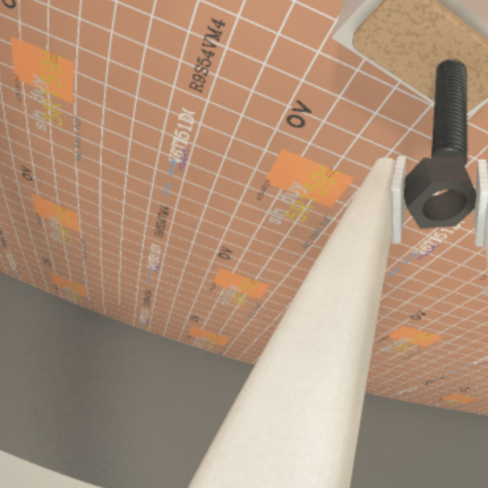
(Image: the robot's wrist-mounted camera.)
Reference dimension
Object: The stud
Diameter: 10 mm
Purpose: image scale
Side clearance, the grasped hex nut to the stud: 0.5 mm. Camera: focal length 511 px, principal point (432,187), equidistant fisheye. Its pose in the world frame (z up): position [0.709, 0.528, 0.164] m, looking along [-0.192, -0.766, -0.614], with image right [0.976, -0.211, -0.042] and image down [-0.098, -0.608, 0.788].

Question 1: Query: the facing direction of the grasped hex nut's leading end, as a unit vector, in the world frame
[-0.30, -0.02, -0.95]
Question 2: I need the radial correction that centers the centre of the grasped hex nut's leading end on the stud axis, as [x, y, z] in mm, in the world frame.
[2.3, -4.5, 0.0]
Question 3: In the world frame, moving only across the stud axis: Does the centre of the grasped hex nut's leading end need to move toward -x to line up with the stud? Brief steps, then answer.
Move to the right ≈ 3.3 mm, along [0.98, -0.22, 0.00]
Move further from the camera ≈ 3.9 mm, along [-0.22, -0.98, 0.00]
x: 3.3 × 0.98 + 3.9 × -0.22 = 2.4 mm
Final answer: no
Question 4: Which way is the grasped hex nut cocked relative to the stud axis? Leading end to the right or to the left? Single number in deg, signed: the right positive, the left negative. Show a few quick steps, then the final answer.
Leading end at (435,180)
10 mm back along its center line: (446,210)
If it were straight, that would be at (433,213)
The difference has a component of 12.4 px to the right
At about 4.28 px/mm, that's 12.4 / 4.28 = 2.9 mm
Its rear end leans asin(2.9 / 10) = 17° that way, so its leading end points to the left
Final answer: -17
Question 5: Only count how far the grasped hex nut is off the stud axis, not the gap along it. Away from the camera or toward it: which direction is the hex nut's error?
Toward the camera.
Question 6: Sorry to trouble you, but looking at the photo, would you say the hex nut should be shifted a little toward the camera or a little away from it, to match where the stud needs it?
away
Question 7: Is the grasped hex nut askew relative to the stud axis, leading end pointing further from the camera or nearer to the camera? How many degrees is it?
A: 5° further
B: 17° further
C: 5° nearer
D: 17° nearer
A
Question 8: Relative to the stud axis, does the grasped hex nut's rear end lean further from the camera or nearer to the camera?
nearer
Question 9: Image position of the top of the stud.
(449,161)
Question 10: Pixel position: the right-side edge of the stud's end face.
(467,162)
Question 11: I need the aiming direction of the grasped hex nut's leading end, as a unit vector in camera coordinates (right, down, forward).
[-0.25, -0.71, 0.66]
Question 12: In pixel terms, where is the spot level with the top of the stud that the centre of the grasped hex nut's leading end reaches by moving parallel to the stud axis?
(437,151)
